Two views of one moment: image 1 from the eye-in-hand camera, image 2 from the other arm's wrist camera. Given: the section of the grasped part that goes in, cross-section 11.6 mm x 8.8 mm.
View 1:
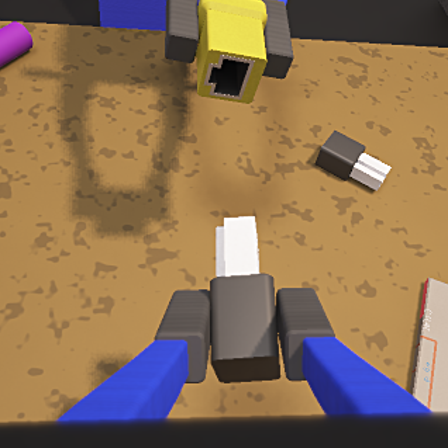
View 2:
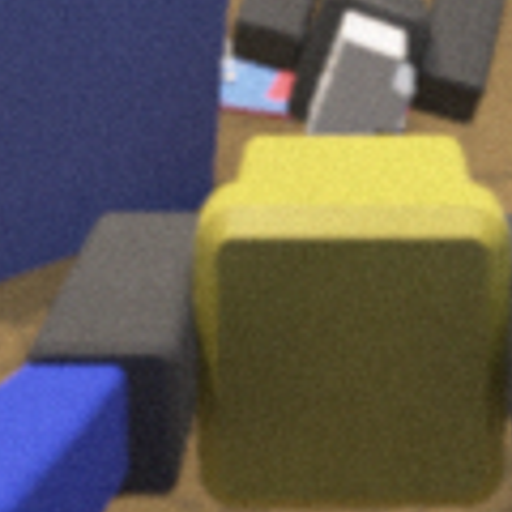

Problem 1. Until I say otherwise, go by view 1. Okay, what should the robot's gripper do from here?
Turn the grasped part 20 deg clockwise, as seen from its tail end. Then guide it straight in.
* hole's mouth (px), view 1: (231, 78)
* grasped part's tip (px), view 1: (241, 230)
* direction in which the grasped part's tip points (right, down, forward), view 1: [-0.05, -0.87, 0.50]
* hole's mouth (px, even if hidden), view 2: (353, 244)
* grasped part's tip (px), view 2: (354, 97)
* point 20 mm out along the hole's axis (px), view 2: (353, 172)
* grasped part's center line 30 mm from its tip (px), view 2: (359, 45)
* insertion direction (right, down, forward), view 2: [0.04, 0.21, -0.98]
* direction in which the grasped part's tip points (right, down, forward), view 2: [0.02, 0.20, -0.98]
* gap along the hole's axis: 49.0 mm
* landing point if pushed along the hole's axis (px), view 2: (353, 242)
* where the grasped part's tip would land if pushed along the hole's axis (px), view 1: (231, 77)
